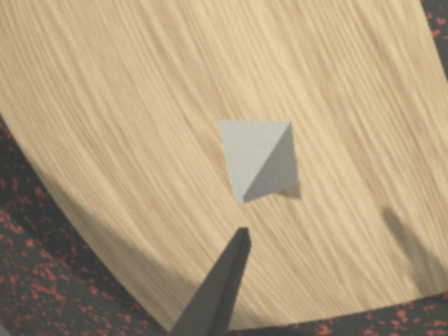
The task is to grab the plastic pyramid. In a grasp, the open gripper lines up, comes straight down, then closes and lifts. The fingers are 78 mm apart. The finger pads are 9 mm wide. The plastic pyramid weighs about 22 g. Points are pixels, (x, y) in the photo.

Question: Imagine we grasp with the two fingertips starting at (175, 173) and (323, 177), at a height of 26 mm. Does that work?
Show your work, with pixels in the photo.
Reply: Way in: clear.
The fingers overlap it by 15 mm from their tips.
Width at the pads: 16 mm
Once gripped, the pads press on it about 25° from head-on.
Weight: about 22 g
Center of mass: (253, 164), 3 mm horizontally from the middle of where it's gripped
The pads can hold that.
Answer: Yes.
